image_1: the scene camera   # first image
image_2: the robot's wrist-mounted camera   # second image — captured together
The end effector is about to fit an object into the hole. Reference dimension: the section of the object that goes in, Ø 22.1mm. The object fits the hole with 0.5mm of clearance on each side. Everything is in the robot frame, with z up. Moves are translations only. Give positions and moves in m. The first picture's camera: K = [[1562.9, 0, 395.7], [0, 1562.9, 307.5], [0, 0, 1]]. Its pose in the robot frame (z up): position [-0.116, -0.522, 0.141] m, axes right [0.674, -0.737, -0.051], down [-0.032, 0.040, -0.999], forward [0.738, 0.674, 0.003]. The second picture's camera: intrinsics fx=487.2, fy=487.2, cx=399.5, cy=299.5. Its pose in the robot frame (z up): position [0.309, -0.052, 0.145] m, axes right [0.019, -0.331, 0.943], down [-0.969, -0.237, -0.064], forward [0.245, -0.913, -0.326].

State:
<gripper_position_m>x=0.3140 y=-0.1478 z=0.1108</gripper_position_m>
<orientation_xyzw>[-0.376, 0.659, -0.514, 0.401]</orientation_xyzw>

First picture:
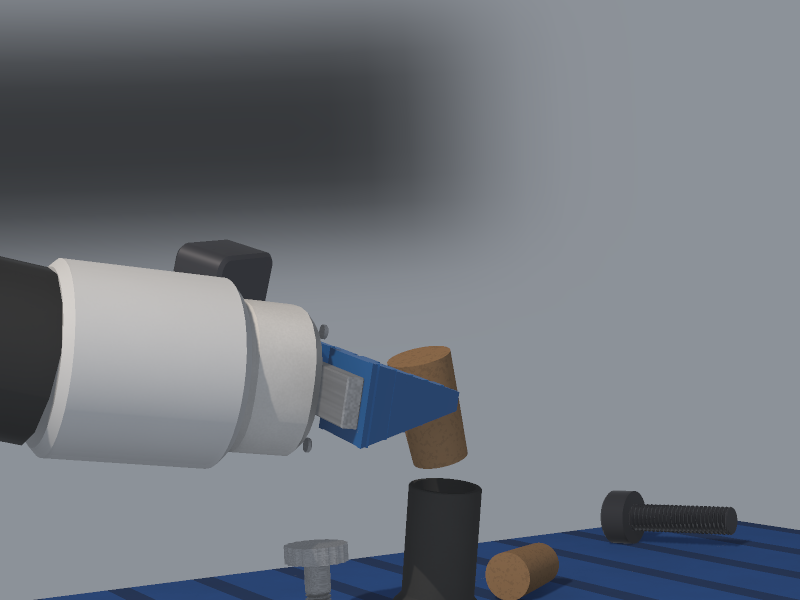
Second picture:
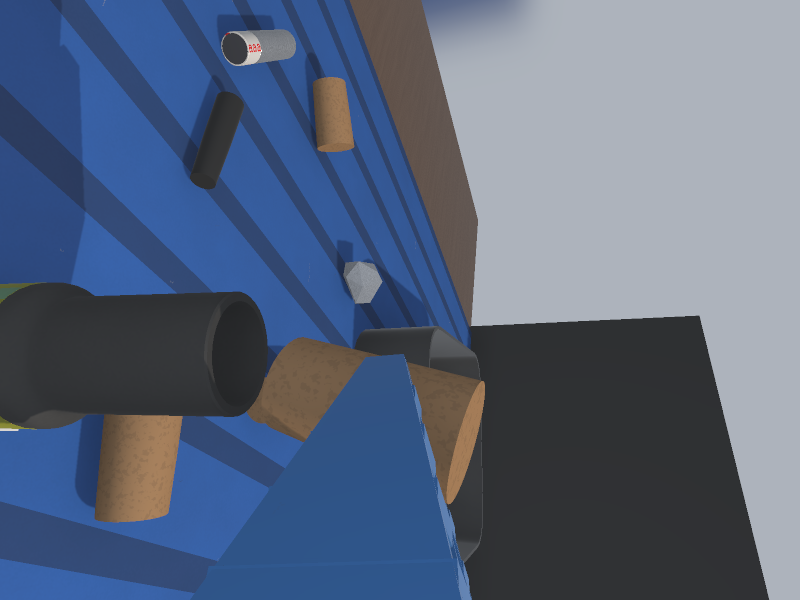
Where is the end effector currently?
x=0.3140 y=-0.1478 z=0.1108

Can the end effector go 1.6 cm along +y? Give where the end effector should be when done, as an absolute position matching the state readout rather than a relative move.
x=0.3140 y=-0.1318 z=0.1108
